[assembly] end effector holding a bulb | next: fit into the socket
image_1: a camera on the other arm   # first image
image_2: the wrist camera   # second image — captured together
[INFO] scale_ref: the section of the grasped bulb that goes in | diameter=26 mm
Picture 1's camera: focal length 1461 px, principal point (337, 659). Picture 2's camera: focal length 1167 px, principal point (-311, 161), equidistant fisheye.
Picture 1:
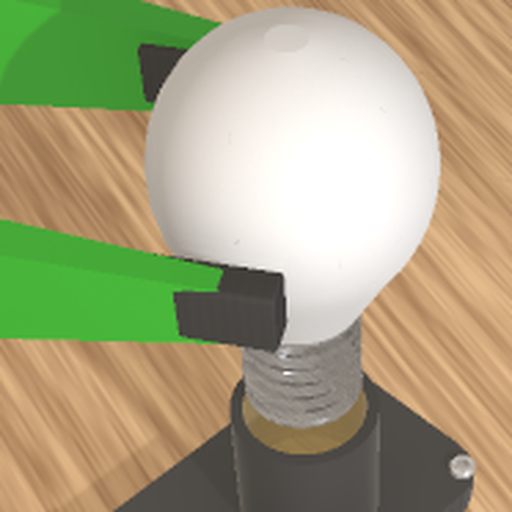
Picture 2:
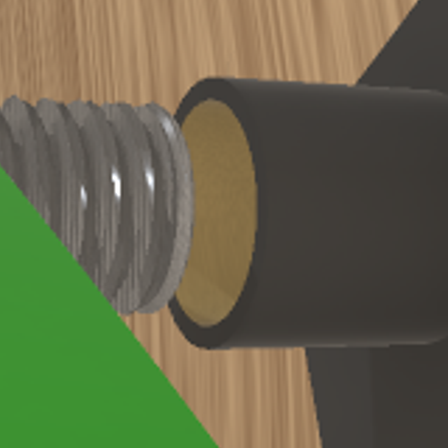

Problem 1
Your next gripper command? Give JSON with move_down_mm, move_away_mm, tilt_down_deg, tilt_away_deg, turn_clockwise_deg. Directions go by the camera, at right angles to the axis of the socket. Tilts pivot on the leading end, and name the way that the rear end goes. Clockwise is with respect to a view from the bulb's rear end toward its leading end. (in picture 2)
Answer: {"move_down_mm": 0.3, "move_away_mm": 0.2, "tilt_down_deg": 0, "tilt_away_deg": 0, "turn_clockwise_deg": 0}

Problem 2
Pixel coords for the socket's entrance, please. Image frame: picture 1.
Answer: (304, 406)

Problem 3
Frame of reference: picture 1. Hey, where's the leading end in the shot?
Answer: (303, 385)

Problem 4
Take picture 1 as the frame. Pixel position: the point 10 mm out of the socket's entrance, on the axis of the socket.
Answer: (303, 374)

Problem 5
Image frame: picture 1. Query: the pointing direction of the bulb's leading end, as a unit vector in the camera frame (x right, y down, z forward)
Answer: [0.01, 0.52, 0.85]

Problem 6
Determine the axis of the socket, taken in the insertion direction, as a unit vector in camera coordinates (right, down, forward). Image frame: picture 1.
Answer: [0.01, 0.53, 0.85]

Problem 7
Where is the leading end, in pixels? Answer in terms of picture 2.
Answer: (155, 209)

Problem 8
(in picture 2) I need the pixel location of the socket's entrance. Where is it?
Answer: (206, 212)

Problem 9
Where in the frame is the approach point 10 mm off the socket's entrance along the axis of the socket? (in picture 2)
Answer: (131, 211)

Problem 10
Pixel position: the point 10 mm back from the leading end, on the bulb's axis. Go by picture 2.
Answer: (78, 207)

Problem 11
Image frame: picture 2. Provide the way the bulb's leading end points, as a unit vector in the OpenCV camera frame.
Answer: [1.00, 0.03, -0.01]

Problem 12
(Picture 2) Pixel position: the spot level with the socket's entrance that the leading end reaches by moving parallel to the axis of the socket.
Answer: (206, 210)

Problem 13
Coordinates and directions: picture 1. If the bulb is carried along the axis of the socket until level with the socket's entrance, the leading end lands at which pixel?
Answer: (304, 407)
